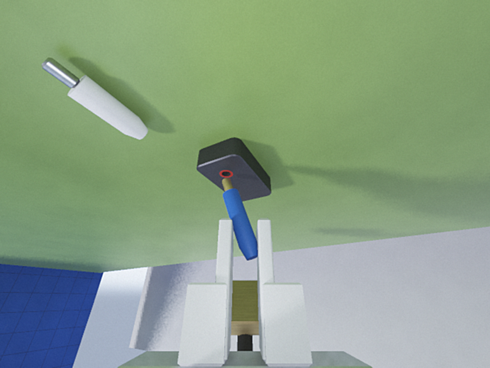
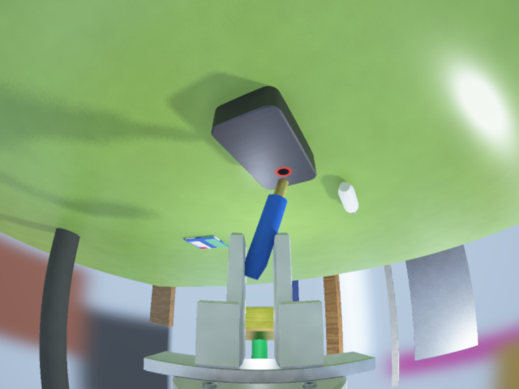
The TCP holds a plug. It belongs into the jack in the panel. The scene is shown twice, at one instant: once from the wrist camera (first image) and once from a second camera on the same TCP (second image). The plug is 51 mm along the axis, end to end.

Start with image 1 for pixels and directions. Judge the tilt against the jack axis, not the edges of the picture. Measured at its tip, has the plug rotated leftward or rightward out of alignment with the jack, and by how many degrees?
Leftward, 18°
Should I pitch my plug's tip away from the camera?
No.
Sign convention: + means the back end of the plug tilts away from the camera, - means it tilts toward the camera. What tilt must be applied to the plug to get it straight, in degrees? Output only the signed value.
+6
